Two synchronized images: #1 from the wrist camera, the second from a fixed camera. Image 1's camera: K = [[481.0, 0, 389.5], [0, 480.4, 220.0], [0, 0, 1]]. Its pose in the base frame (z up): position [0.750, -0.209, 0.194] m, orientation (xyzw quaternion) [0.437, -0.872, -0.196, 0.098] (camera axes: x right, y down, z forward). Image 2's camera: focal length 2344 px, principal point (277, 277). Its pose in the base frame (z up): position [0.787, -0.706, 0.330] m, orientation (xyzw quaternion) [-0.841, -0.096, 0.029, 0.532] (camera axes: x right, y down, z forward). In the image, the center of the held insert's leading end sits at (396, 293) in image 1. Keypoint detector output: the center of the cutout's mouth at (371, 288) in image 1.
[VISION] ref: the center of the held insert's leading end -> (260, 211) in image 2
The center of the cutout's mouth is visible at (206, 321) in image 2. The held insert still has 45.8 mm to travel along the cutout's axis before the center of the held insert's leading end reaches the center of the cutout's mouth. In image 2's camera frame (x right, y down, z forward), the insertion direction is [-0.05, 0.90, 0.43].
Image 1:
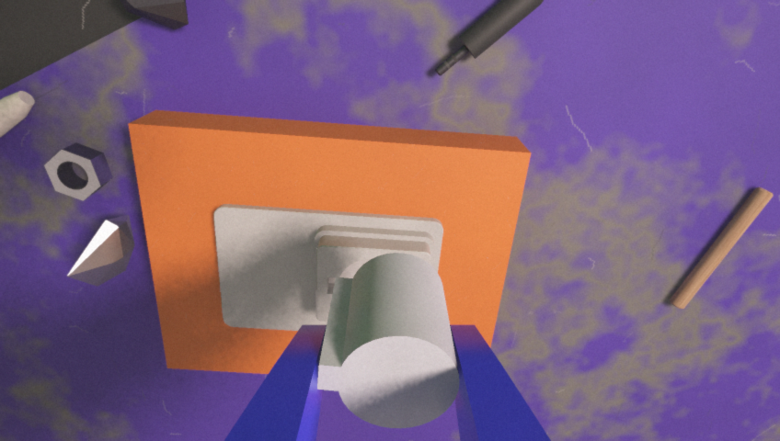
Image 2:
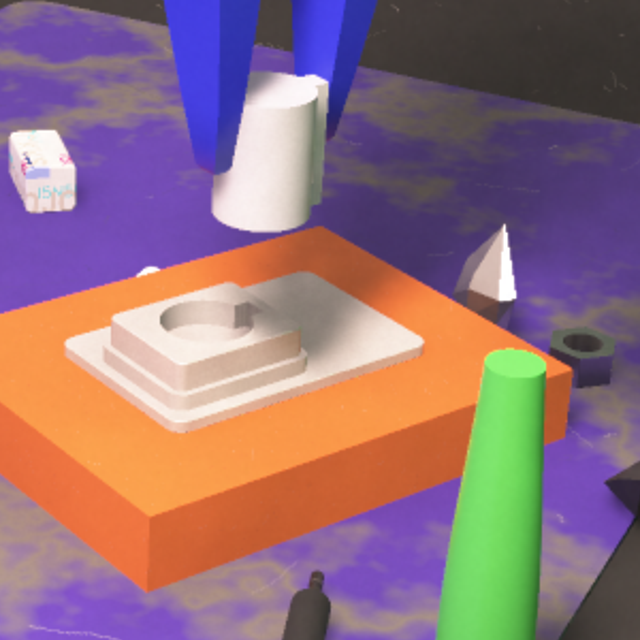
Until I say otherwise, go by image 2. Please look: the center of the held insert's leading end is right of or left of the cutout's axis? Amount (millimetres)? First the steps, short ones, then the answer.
Leading end at (260, 211), cutout at (206, 321)
Gap along the axis ≈ 45.8 mm
Pushed straight in, it lands at (252, 369)
Its miss has a component of 47.6 px right
Scale that way ≈ 3.71 px/mm
Offset = 47.6 / 3.71 = 12.8 mm
Final answer: 12.8 mm right

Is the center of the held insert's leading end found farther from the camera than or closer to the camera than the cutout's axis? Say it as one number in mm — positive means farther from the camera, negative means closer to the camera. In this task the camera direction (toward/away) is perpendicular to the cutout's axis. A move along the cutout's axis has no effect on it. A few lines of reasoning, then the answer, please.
Image 2: leading end at (260, 211), cutout at (206, 321)
Image 1: leading end at (396, 293), cutout at (371, 288)
Let g be the gap along the axis, d the offset away from image 2's camera, and s the offset to the right in image 2
s ≈ 12.8 mm
In image 2 it looks 28.7 mm out along the axis: 0.89 g + 0.45 d - 0.01 s = 28.7
In image 1 it looks 6.8 mm across the axis (right is positive): -0.62 d - 0.78 s = 6.8
Solving: g = 46.1 mm, d = -27.1 mm
Final answer: -27.1

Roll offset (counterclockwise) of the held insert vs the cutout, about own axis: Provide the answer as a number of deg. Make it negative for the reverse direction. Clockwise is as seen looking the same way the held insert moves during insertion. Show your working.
Across its leading end, its midline runs from (213, 222) to (307, 200)
Matched to the cutout, that would run from (215, 223) to (305, 199)
So it's rolled about 3° clockwise
Final answer: -3
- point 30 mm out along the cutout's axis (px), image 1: (368, 339)
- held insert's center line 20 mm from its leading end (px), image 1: (397, 342)
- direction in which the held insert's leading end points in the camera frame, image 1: [0.00, -0.43, 0.90]
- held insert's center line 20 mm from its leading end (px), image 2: (264, 139)
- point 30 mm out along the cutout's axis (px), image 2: (211, 221)
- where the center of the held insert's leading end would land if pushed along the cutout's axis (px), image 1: (394, 220)

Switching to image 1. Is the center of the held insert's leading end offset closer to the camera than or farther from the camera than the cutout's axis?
closer

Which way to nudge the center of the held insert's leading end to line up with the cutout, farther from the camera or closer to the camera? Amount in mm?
28.9 mm farther
